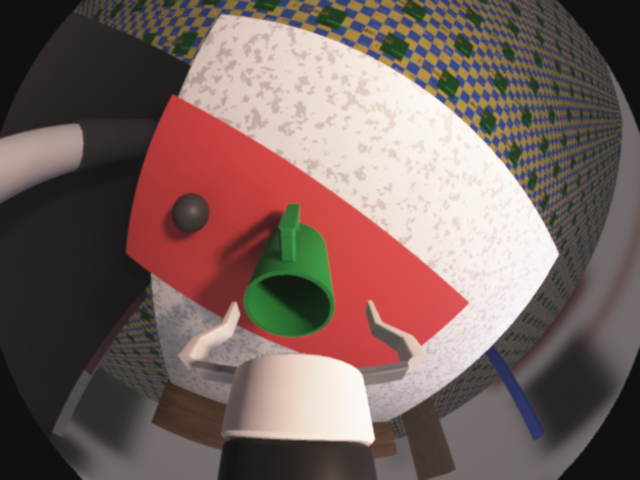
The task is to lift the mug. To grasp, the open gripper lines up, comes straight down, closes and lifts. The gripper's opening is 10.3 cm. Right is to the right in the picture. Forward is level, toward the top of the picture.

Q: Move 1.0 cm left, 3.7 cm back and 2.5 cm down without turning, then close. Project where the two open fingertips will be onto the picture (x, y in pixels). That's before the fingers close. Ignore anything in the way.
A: [243, 317] and [345, 317]

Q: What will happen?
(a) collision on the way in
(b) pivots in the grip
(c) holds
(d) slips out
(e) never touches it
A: d
